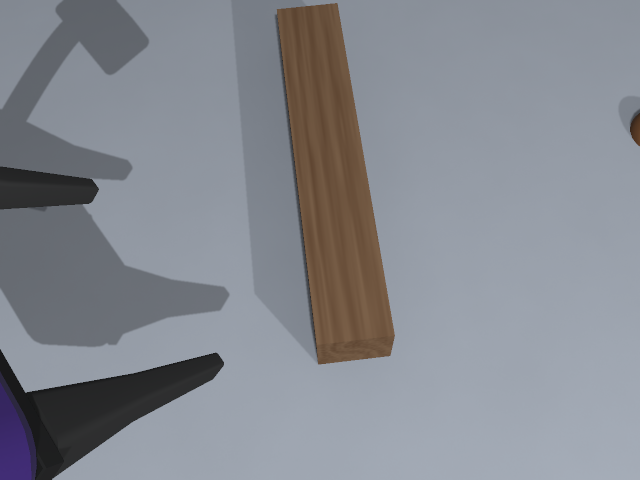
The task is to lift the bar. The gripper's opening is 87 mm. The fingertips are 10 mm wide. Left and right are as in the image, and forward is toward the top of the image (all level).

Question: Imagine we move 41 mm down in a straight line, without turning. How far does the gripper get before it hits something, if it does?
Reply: All the way
